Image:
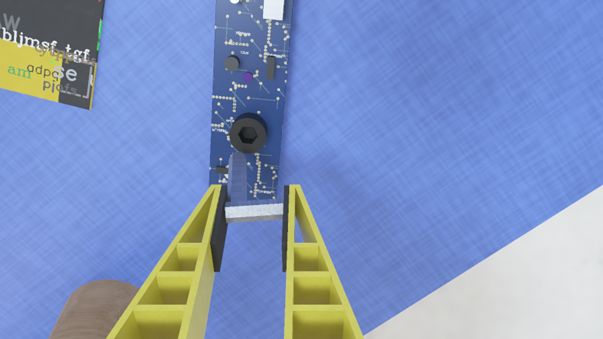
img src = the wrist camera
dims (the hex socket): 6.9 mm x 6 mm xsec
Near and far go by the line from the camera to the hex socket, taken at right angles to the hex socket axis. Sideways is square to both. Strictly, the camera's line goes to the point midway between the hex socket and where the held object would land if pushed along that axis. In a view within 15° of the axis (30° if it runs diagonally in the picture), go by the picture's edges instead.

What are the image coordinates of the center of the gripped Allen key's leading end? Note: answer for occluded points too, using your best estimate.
[237, 158]
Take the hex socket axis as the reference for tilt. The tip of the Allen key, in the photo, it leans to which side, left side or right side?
left
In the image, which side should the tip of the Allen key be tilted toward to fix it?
Right
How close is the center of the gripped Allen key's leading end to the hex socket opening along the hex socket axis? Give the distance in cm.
0.9 cm
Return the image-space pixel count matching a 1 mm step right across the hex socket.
2.8
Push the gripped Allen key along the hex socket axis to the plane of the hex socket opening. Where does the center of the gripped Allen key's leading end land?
[240, 150]
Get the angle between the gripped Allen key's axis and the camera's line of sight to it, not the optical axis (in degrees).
23.8°
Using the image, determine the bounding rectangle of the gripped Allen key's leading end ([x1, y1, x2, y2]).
[229, 151, 245, 165]
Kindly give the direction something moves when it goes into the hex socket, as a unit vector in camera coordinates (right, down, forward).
[0.00, -0.35, 0.94]
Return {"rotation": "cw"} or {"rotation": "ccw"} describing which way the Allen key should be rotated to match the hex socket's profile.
{"rotation": "cw"}
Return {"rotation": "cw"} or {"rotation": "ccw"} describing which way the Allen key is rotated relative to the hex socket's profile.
{"rotation": "ccw"}
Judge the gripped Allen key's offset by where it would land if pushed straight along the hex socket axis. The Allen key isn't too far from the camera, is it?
Yes, it is.
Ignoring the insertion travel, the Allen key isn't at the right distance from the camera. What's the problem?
It's too far from the camera.
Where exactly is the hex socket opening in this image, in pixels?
[247, 136]
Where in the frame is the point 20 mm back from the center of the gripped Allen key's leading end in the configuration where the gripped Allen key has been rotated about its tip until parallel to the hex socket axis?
[230, 179]
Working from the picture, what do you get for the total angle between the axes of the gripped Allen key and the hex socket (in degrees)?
7.6°
